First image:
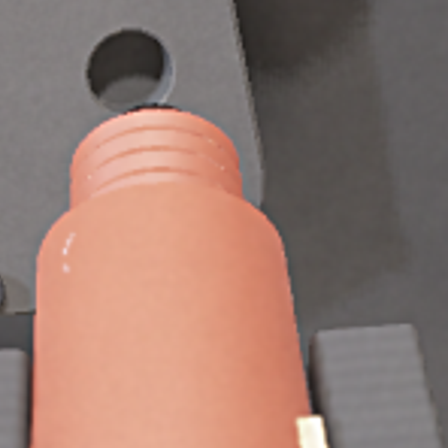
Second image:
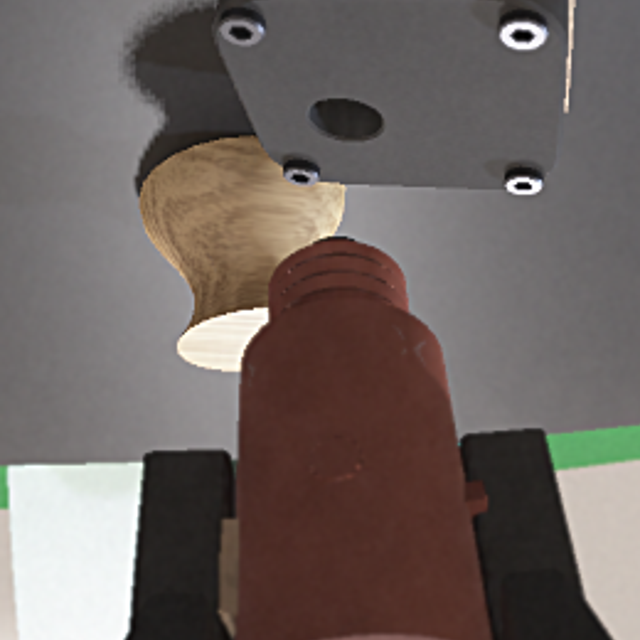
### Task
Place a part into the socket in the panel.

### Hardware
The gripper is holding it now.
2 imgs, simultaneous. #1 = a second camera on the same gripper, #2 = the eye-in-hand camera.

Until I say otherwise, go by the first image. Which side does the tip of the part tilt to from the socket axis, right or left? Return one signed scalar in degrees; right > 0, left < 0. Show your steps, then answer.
Tip at (153, 135)
30 mm back along its center line: (167, 363)
If it were straight, that would be at (225, 233)
The difference has a component of 52.0 px left
At about 11.59 px/mm, that's 52.0 / 11.59 = 4.5 mm
Its rear end leans asin(4.5 / 30) = 9° that way, so its tip points right
Final answer: 9

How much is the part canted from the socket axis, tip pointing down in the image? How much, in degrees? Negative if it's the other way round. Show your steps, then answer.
Tip at (153, 135)
30 mm back along its center line: (167, 363)
If it were straight, that would be at (225, 233)
The difference has a component of 140.3 px down in the image
At about 10.74 px/mm, that's 140.3 / 10.74 = 13.1 mm
Its rear end leans asin(13.1 / 30) = 26° that way, so its tip points up in the image
Final answer: -26

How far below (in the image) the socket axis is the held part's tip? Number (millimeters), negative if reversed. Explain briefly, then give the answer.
Tip at (153, 135), socket at (131, 73)
Gap along the axis ≈ 22.1 mm
Pushed straight in, it lands at (118, 87)
Its miss has a component of 12.5 px down in the image
Scale that way ≈ 7.9 px/mm
Offset = 12.5 / 7.9 = 1.6 mm
Final answer: 1.6

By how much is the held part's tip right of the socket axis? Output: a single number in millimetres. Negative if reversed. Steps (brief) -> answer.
Tip at (153, 135), socket at (131, 73)
Gap along the axis ≈ 22.1 mm
Pushed straight in, it lands at (118, 87)
Its miss has a component of 12.6 px left
Scale that way ≈ 8.0 px/mm
Offset = 12.6 / 8.0 = 1.6 mm
Final answer: -1.6

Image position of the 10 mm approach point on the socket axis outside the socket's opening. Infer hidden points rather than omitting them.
(146, 92)

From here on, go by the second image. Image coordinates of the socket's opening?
(345, 120)

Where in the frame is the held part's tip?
(335, 262)

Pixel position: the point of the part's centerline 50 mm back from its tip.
(360, 614)

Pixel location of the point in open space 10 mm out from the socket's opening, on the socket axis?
(335, 183)

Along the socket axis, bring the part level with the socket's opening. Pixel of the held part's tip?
(356, 116)

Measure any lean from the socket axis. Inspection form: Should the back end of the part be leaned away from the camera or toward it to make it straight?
The back end should be leaned 26° away from the camera.

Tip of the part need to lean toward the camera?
Yes

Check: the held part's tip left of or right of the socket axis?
right

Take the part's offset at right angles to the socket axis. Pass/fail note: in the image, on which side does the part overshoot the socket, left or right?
Right
